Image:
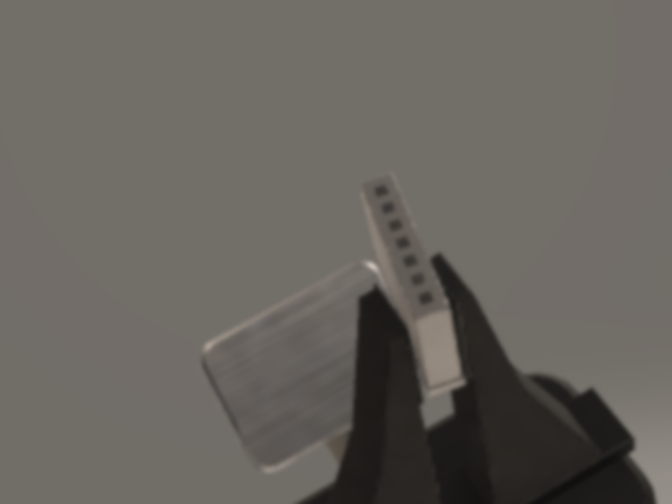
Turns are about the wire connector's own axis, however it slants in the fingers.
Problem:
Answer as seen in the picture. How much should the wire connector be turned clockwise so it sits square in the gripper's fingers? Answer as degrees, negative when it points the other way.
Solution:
-12.1

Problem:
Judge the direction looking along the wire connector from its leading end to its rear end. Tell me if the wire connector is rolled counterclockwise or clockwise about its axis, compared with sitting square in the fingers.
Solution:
clockwise
